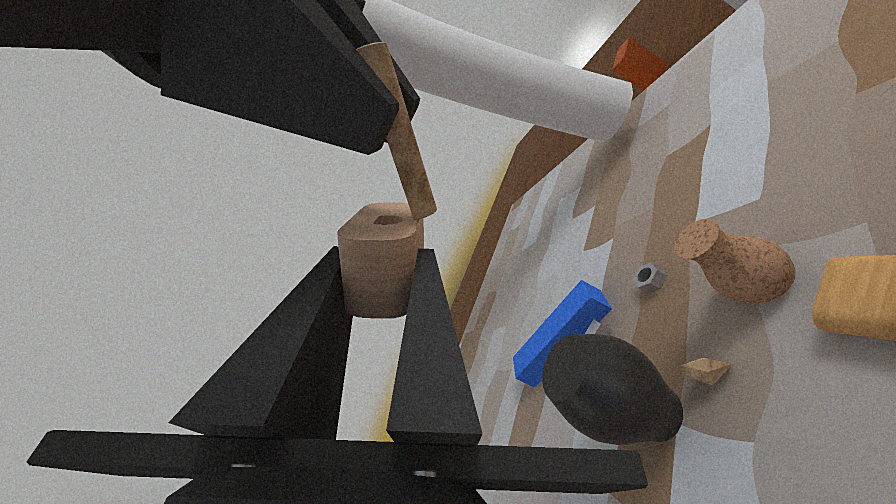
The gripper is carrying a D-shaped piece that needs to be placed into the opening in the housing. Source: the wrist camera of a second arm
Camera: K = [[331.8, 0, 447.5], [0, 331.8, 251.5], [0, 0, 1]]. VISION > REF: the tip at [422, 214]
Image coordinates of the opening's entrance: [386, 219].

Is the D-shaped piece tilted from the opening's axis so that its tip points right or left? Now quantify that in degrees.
right, 17 deg

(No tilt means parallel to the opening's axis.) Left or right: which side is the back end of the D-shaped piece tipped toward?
Left

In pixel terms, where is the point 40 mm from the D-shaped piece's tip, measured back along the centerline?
[376, 72]

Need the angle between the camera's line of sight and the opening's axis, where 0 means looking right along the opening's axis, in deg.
74 deg

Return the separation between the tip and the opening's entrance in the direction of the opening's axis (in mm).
1.5 mm

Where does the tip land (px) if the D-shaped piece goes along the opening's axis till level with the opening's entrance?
[422, 218]

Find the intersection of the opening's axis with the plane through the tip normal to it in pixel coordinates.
[385, 215]

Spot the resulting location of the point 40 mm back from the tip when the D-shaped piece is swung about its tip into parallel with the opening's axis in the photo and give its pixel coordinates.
[421, 66]
